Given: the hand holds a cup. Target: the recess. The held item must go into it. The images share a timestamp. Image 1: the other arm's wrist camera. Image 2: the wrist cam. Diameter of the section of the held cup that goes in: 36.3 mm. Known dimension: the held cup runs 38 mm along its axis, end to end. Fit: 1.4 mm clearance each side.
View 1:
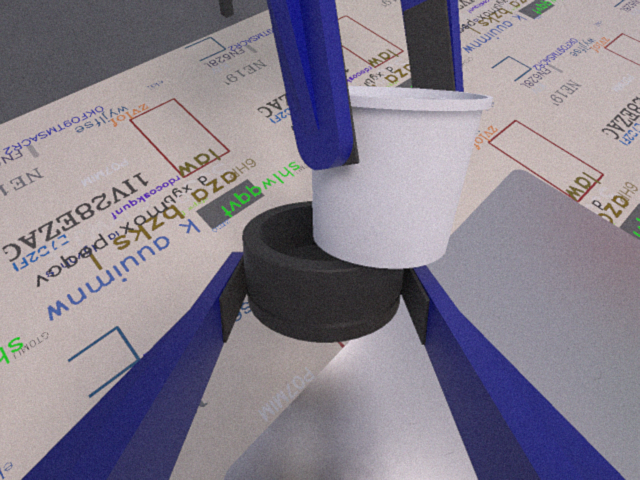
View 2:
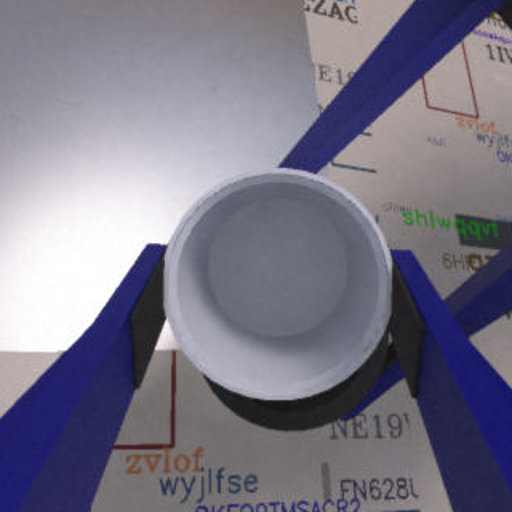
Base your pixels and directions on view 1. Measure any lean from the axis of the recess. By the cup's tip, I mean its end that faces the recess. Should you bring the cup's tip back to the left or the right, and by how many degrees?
The right, 2°

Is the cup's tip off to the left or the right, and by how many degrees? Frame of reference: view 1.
The left, 2°

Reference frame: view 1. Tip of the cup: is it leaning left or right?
Left.

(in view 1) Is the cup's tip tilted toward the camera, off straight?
Yes.

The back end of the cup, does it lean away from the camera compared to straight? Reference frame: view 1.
Yes

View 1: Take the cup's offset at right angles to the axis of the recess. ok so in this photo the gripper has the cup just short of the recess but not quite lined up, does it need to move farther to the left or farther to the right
farther to the left

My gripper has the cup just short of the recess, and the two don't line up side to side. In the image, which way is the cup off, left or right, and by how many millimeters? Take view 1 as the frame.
Right, 15.7 mm

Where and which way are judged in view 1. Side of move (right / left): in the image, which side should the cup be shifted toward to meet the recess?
Left

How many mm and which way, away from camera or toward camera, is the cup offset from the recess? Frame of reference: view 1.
7.7 mm toward the camera.

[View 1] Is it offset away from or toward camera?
Toward
